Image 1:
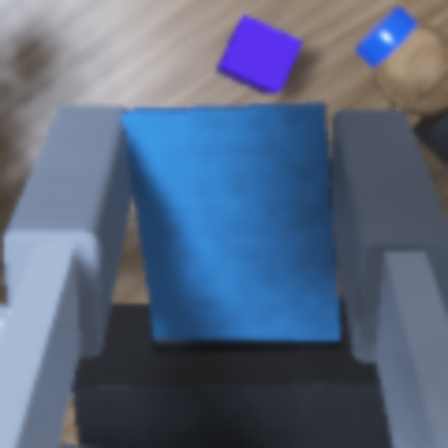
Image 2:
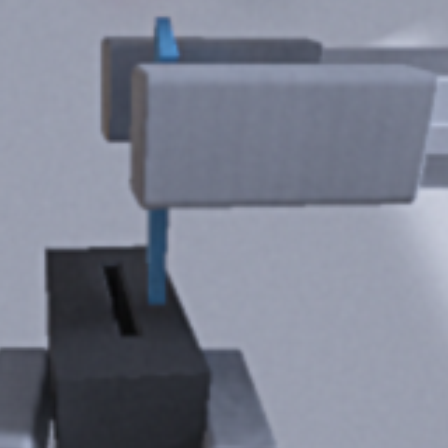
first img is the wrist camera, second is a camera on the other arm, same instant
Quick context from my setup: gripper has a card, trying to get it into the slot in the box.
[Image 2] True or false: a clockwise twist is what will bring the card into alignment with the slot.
False
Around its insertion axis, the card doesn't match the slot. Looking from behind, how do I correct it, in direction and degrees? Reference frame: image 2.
Counter-clockwise by 8°
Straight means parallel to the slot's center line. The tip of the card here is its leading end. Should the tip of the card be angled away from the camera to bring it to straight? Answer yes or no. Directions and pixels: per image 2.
no
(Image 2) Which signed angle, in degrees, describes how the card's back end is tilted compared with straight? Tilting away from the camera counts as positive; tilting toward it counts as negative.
-3°
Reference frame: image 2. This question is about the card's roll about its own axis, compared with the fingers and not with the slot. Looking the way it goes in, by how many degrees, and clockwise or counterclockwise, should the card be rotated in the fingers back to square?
It should be rotated 8° counterclockwise back to square.
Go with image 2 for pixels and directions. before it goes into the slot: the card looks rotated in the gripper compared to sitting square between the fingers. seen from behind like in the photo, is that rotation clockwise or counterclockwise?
clockwise
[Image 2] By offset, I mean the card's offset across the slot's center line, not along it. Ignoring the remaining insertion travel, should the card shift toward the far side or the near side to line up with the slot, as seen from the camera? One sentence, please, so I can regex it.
It should shift toward the near side.
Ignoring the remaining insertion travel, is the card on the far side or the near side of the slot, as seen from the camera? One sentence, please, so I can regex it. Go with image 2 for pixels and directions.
It is on the far side.
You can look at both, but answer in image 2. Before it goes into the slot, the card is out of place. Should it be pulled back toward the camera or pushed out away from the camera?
Pulled back
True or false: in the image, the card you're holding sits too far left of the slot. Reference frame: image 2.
False
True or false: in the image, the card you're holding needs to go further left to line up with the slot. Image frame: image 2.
True
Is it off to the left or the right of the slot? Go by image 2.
right
